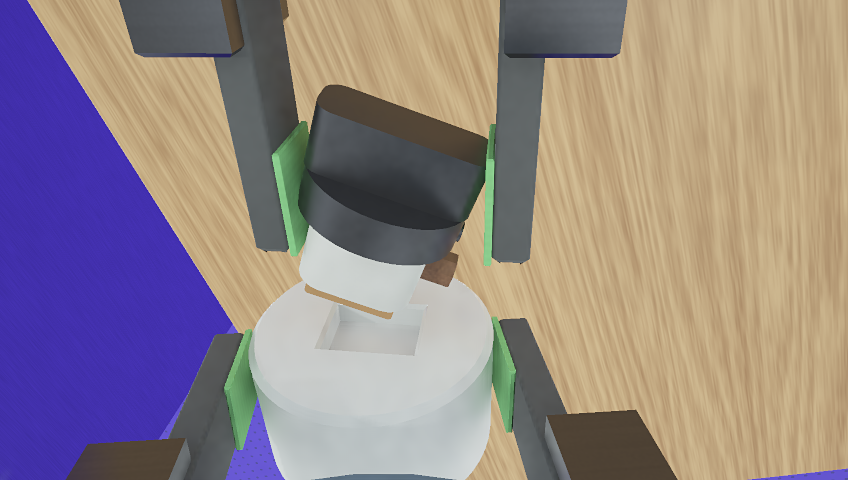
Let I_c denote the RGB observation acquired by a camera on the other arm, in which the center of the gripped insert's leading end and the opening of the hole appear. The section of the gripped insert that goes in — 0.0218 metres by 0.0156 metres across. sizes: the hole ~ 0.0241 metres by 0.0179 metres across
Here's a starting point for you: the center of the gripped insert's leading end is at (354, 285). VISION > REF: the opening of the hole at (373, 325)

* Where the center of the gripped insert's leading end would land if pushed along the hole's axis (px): (359, 324)
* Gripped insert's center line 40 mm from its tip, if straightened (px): (336, 135)
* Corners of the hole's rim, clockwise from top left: (337, 301), (423, 306), (414, 352), (319, 346)
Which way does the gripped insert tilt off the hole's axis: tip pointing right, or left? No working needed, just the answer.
Left
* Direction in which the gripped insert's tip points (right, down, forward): [-0.30, 0.72, 0.63]
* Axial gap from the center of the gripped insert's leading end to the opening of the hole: 12.7 mm
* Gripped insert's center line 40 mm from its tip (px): (398, 156)
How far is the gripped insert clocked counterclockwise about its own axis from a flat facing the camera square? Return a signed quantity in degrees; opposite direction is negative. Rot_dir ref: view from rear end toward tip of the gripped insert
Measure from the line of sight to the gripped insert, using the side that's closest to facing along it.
-1
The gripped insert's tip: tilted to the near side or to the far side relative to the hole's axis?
Far side
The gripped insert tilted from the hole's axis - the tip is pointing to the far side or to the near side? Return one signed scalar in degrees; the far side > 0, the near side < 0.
+12
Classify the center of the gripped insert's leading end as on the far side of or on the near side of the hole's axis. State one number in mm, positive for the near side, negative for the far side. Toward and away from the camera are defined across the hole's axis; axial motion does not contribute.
-1.3
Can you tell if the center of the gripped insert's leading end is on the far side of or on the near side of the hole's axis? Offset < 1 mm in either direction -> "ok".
Far side
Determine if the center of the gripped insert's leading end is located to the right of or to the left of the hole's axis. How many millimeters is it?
Left, 3.6 mm
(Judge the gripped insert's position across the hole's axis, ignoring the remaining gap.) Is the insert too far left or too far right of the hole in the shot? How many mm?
Left, 3.6 mm
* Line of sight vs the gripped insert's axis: 45°
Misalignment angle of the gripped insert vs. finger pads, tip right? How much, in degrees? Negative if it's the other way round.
-21
